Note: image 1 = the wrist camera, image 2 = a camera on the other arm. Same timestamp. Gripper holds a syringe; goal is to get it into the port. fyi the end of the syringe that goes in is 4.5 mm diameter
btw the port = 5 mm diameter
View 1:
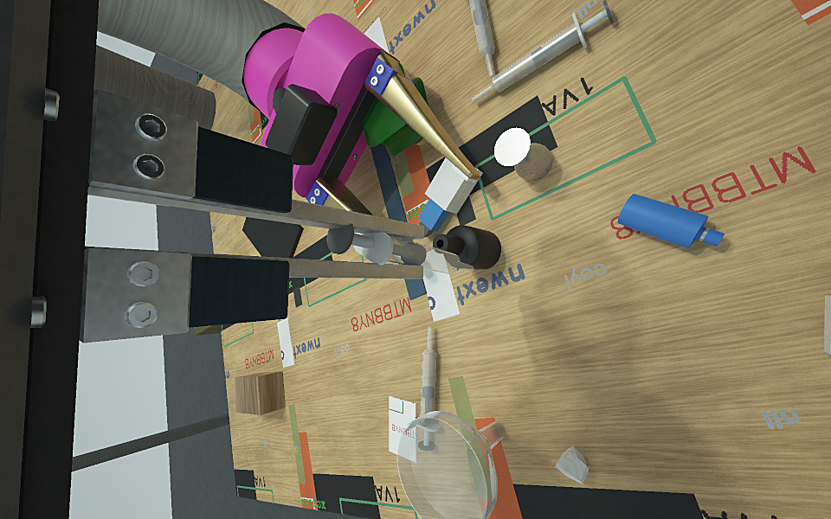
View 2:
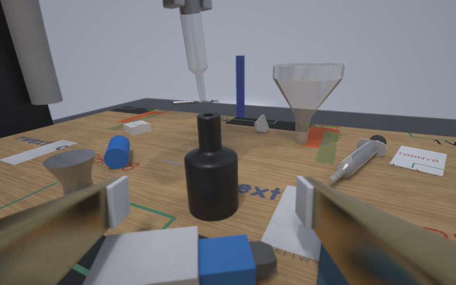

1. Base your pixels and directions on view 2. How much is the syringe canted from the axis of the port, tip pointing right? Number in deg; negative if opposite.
5
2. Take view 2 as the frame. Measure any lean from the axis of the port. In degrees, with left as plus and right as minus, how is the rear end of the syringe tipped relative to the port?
+5°
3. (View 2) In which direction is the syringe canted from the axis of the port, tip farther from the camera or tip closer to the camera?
farther
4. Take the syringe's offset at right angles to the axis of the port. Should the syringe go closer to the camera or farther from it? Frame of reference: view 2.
Closer
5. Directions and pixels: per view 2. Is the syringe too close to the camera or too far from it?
Too far
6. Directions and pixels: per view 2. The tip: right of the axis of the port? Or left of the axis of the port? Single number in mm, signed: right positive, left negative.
-2.3
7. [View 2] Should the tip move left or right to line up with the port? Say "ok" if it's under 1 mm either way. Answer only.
right
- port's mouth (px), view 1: (440, 243)
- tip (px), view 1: (470, 268)
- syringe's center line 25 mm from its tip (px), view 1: (444, 262)
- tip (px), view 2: (203, 102)
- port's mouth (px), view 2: (208, 115)
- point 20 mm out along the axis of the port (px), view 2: (206, 71)
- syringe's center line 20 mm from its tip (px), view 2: (198, 66)
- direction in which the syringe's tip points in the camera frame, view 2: [0.10, 0.91, 0.41]
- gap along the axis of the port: 1.3 mm
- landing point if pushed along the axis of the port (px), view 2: (203, 104)
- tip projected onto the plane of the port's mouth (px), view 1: (472, 268)
